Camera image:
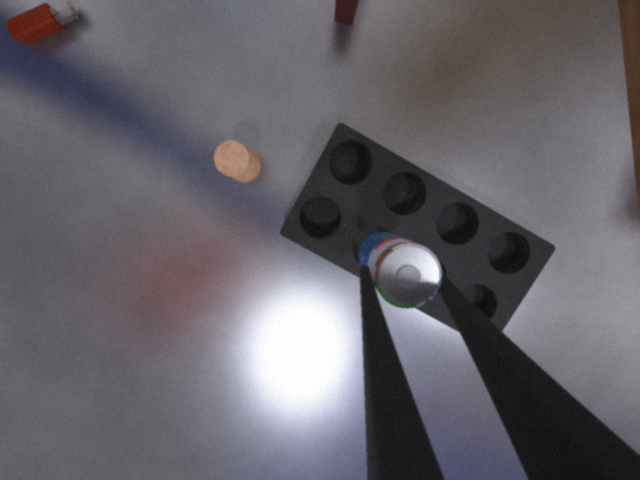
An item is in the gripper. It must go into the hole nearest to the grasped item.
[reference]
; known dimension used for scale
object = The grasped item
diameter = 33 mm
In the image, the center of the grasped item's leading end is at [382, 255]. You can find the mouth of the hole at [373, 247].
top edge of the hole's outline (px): [374, 226]
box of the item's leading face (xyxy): [358, 232, 406, 279]
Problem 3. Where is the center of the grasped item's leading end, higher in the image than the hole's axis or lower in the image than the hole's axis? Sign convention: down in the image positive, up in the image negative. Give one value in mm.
0.1
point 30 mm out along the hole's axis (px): [381, 253]
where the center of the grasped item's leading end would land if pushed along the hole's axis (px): [372, 247]
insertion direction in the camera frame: [0.00, -0.12, 0.99]
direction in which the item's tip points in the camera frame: [-0.01, -0.12, 0.99]
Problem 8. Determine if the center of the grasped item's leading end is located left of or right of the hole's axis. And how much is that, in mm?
1.0 mm left
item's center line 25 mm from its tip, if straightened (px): [390, 262]
